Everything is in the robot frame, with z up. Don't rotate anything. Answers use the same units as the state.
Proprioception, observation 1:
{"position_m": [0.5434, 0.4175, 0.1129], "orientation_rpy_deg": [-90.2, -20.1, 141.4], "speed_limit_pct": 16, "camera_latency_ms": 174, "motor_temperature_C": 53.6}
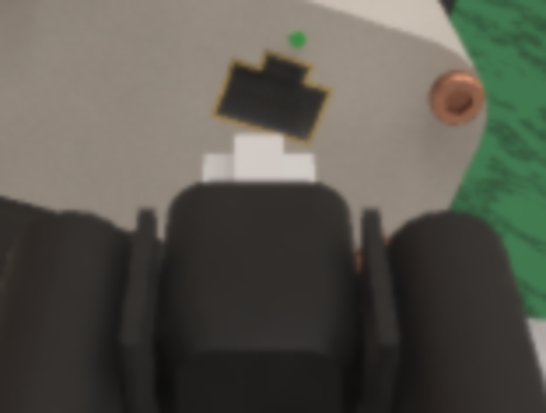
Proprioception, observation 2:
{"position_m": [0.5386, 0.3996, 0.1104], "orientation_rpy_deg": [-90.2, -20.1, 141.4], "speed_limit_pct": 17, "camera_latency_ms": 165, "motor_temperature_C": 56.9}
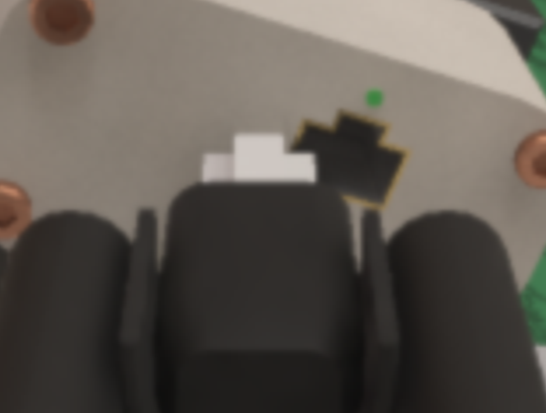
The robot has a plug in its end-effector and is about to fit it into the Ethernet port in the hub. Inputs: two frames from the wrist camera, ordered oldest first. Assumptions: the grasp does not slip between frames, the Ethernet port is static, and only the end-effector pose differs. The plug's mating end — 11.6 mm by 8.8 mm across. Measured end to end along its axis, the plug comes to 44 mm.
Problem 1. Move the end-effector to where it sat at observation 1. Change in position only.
[0.0048, 0.0179, 0.0025]
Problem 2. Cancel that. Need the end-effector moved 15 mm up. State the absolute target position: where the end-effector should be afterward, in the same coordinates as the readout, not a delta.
[0.5386, 0.3996, 0.1254]
